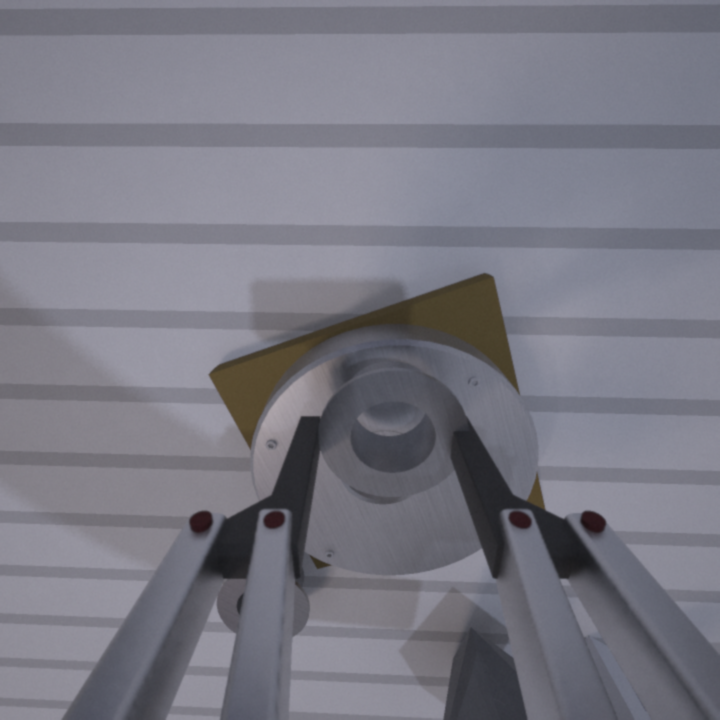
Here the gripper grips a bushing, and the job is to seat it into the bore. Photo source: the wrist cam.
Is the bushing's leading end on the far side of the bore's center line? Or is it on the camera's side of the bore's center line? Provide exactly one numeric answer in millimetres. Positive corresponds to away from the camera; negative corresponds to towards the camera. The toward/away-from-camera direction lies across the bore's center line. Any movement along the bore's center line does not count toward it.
-34
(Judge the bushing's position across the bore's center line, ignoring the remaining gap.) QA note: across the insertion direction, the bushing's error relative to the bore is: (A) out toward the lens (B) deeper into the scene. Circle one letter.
A
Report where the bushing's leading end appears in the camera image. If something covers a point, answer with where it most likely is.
(389, 405)
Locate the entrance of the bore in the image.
(384, 469)
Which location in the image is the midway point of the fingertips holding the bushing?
(383, 429)
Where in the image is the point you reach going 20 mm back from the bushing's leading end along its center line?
(392, 438)
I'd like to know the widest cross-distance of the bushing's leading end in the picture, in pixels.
96 px
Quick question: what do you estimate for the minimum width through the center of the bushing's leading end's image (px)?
83 px
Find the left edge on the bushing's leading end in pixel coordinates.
(342, 409)
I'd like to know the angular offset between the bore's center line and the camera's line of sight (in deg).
38.6°
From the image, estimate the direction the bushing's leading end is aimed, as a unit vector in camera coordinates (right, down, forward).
[0.02, -0.40, 0.92]
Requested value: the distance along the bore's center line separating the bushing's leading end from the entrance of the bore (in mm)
8 mm
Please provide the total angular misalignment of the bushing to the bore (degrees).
1.5°
